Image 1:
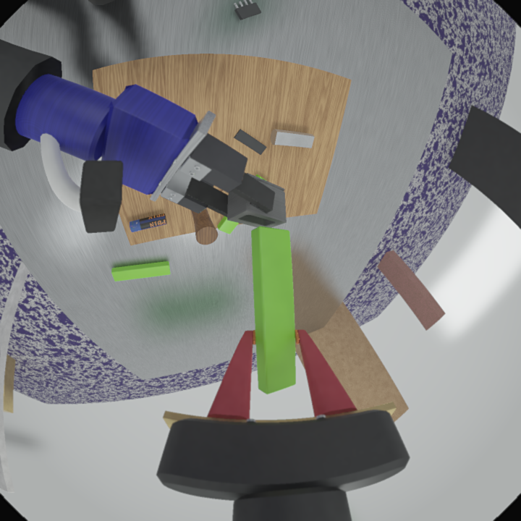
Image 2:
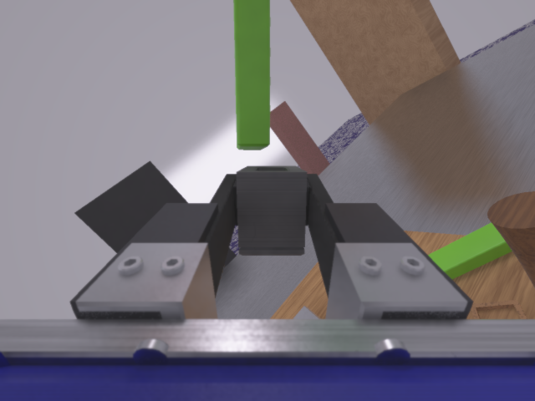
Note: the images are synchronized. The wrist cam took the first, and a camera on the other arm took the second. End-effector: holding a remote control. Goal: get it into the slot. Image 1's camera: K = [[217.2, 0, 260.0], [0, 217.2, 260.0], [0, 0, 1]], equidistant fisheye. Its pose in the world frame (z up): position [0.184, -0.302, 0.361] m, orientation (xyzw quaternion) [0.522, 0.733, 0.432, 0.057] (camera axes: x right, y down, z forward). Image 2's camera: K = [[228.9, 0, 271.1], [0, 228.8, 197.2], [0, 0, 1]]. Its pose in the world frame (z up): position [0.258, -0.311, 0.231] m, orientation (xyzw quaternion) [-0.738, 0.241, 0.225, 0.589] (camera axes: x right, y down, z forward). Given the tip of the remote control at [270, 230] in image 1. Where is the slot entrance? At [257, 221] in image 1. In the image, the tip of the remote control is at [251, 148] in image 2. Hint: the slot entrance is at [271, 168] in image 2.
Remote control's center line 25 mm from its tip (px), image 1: [272, 259]
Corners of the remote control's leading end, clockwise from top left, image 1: [251, 230], [259, 226], [288, 230], [280, 233]
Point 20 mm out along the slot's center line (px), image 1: [257, 243]
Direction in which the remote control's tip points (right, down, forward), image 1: [-0.04, -0.99, 0.13]
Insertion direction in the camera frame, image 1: [-0.01, -0.99, 0.16]
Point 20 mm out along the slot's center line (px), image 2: [271, 125]
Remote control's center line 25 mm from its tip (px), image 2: [250, 96]
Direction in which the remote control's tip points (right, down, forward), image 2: [0.00, 0.99, 0.15]
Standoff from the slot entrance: 9.4 mm
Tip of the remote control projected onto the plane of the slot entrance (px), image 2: [251, 167]
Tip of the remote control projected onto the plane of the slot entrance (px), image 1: [270, 219]

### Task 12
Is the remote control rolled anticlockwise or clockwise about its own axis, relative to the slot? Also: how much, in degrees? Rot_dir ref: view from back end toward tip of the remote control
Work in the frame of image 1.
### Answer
9 degrees anticlockwise

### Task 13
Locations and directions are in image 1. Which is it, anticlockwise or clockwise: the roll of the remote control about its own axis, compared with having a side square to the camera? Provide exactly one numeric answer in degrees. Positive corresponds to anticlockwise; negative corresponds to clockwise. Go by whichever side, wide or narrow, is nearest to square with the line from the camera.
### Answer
-35

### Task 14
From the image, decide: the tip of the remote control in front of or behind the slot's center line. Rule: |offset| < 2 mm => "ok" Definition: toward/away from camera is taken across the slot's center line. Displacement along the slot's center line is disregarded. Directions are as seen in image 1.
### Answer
In front

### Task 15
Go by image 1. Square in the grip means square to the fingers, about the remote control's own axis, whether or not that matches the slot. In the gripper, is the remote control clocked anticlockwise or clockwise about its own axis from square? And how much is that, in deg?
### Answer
32 degrees clockwise

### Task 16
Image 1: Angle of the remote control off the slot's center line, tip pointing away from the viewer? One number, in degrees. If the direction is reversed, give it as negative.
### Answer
-2

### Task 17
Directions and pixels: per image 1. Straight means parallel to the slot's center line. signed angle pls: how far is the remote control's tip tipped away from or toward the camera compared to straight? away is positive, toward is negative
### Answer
-2°

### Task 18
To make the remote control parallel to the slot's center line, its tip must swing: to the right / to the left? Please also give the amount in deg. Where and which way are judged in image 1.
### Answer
2 degrees right

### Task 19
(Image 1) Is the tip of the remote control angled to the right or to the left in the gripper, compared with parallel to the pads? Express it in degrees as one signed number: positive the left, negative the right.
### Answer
3

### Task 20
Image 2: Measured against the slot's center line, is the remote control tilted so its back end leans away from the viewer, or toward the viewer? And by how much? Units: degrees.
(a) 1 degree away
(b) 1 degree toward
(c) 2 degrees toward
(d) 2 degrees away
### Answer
d

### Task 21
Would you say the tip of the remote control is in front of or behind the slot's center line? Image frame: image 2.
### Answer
Behind

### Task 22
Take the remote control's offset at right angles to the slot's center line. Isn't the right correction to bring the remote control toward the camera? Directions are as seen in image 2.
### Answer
Yes
